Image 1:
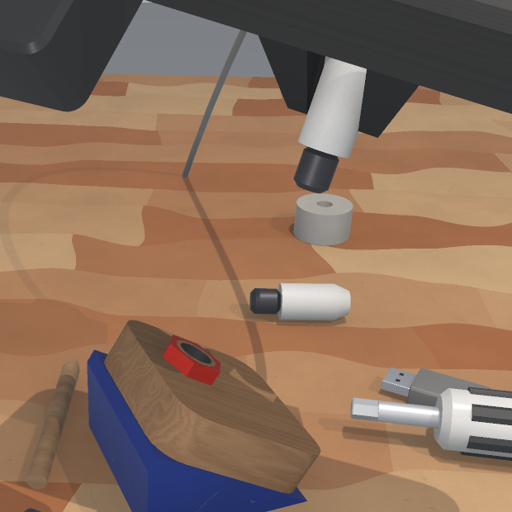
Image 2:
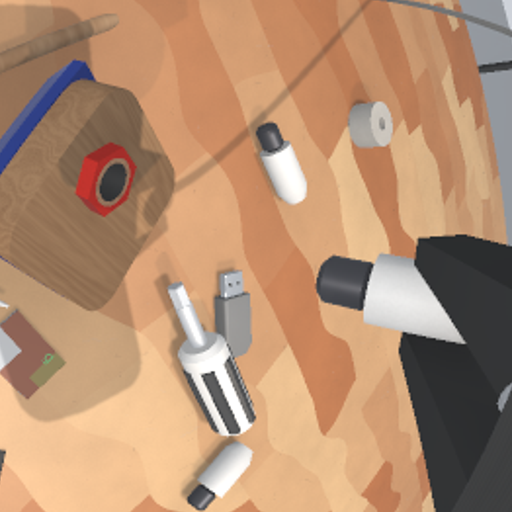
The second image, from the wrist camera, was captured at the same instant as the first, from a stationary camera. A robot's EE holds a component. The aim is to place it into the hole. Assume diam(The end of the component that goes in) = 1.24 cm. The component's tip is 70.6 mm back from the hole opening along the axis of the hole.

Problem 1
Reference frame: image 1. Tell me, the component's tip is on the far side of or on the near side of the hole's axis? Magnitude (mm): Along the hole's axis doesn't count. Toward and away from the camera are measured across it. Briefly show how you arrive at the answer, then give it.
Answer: Image 1: leading end at (309, 189), hole at (196, 353)
Image 2: leading end at (322, 277), hole at (113, 182)
Let g be the gap along the axis, d the offset away from image 1's camera, and s the offset to the right in image 1
s ≈ 2.8 mm
In image 1 it looks 67.4 mm out along the axis: 0.96 g + 0.28 d = 67.4
In image 2 it looks 3.2 mm across the axis (down is positive): -0.57 d + 0.82 s = 3.2
Solving: g = 70.7 mm, d = -1.6 mm
=> near side, 1.6 mm
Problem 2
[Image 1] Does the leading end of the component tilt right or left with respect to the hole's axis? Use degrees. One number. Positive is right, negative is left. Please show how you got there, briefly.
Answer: Leading end at (309, 189)
30 mm back along its center line: (340, 102)
If it were straight, that would be at (358, 110)
The difference has a component of 20.0 px left
At about 3.05 px/mm, that's 20.0 / 3.05 = 6.6 mm
Its back end leans asin(6.6 / 30) = 13° that way, so its leading end points right
=> 13
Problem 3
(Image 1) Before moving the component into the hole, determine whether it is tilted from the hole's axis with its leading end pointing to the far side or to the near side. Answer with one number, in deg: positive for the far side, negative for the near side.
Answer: 4
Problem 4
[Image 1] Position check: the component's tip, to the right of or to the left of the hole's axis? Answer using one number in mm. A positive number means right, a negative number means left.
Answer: 2.8
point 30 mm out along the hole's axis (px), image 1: (239, 284)
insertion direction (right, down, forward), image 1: [-0.50, 0.83, 0.27]
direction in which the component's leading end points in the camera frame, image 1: [-0.28, 0.91, 0.31]
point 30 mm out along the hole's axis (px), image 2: (192, 214)
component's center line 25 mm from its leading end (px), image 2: (416, 296)
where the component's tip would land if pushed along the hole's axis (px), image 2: (110, 191)
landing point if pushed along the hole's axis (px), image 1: (201, 358)
